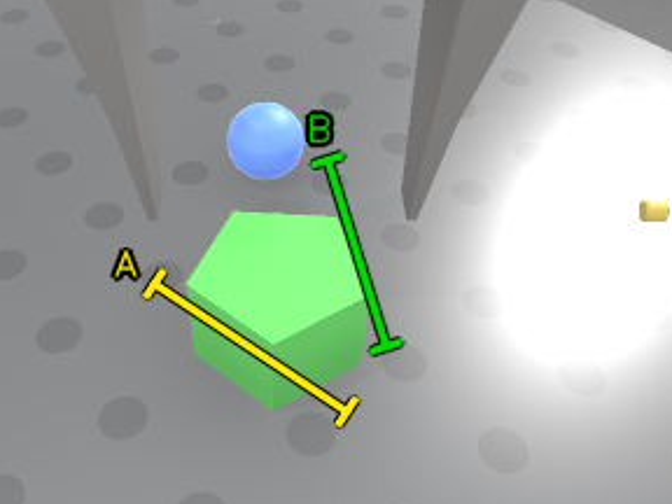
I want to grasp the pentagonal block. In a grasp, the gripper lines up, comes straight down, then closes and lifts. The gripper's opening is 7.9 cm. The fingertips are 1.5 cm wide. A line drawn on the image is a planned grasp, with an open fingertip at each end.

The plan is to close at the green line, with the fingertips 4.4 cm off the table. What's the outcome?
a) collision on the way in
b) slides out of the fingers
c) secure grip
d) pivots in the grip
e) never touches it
e
